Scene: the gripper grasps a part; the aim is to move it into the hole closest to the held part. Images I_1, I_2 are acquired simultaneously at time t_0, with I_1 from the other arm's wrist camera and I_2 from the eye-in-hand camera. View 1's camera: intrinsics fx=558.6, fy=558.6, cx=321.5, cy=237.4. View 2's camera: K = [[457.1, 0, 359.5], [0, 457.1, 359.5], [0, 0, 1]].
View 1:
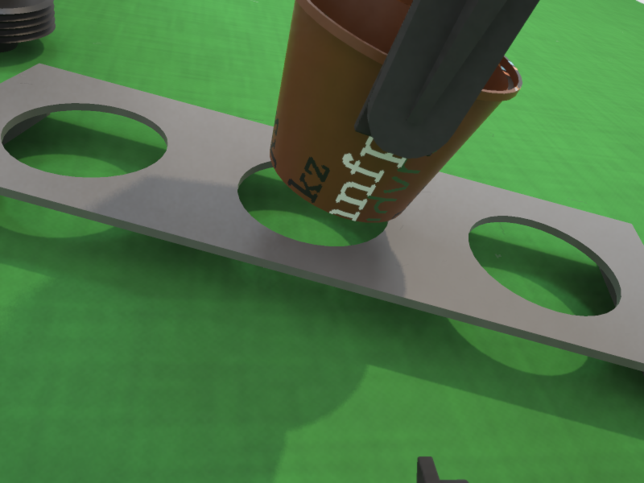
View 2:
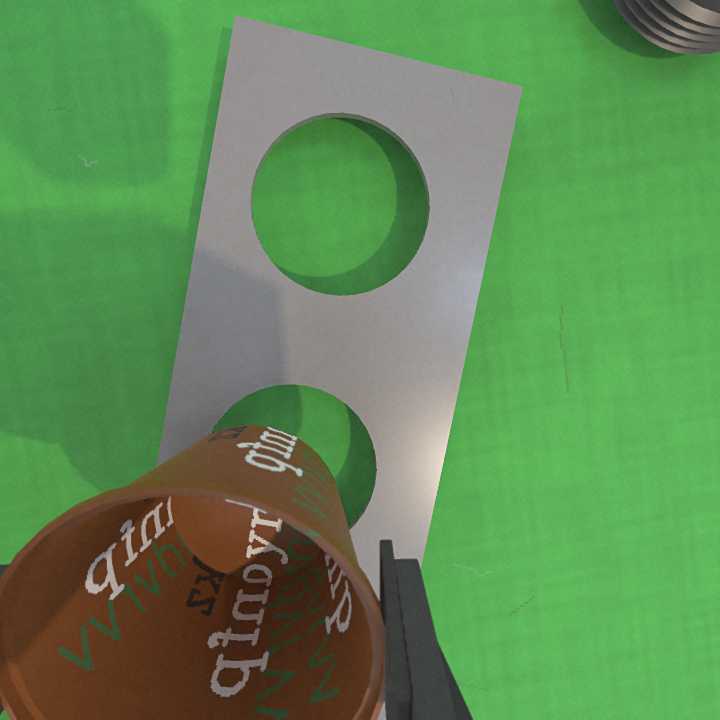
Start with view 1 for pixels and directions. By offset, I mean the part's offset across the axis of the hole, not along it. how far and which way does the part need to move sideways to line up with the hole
5 mm left

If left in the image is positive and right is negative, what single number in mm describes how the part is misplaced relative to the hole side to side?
-5 mm

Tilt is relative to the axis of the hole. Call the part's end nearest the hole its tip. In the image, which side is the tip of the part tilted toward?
Left

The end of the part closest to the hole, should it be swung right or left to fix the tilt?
It should be swung right.

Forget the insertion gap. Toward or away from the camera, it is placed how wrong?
Too much toward the camera

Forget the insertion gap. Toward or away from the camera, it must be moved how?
Away from the camera
